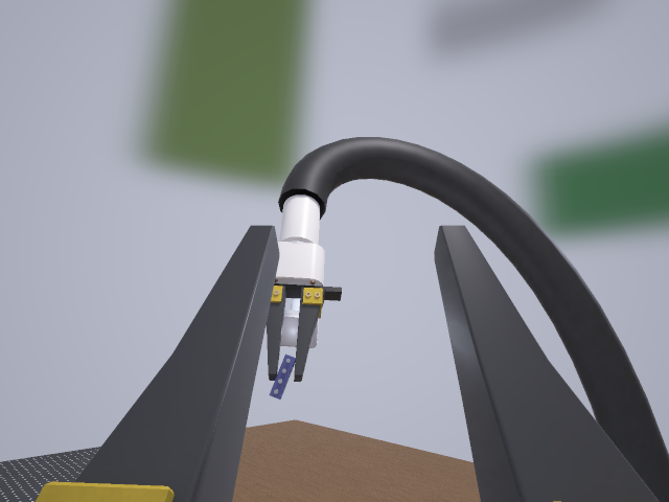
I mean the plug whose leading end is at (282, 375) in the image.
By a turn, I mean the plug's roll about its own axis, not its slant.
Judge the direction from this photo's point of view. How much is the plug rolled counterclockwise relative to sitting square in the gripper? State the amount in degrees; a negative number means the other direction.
-18

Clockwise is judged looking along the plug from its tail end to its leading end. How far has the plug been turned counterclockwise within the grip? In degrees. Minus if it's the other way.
18

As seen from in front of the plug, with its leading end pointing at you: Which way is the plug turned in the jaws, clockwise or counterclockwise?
Clockwise
